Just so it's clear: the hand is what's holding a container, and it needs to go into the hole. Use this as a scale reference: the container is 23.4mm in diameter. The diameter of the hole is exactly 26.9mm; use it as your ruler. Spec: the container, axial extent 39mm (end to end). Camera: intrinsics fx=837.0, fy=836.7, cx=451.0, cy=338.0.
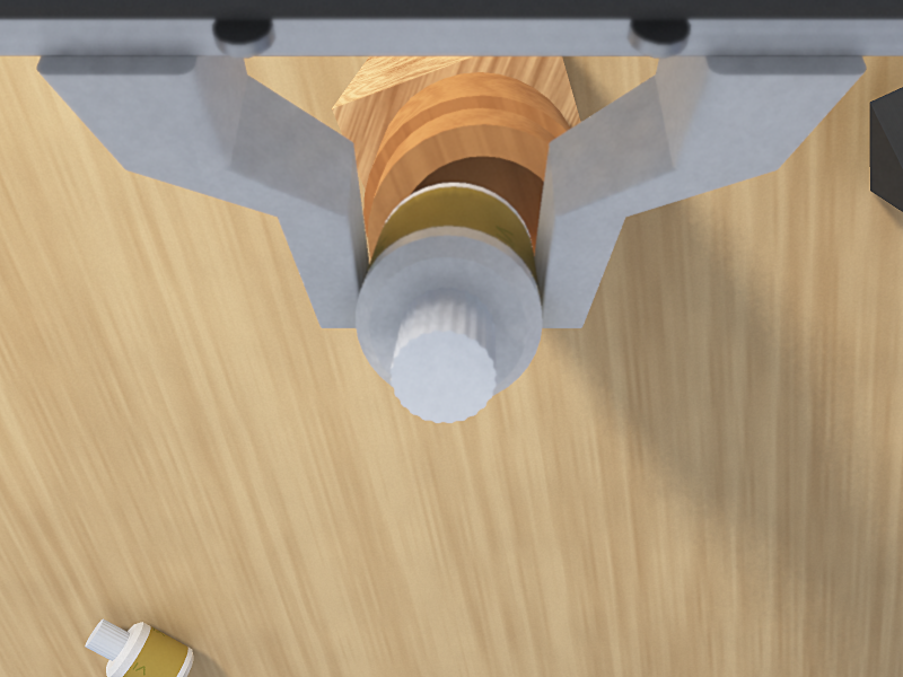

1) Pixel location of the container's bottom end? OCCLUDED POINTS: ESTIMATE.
(455, 254)
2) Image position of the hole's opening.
(481, 239)
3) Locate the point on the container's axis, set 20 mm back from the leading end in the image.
(450, 307)
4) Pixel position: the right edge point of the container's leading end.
(519, 253)
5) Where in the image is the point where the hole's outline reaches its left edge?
(397, 240)
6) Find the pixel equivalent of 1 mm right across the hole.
6.3
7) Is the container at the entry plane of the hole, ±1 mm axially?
no
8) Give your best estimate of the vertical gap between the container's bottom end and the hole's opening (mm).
7
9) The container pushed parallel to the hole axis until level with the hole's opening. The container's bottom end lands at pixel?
(455, 238)
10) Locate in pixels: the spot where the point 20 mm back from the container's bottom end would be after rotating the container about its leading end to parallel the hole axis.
(453, 308)
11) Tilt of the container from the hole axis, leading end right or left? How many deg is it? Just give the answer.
1° right
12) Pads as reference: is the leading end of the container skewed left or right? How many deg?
2° right
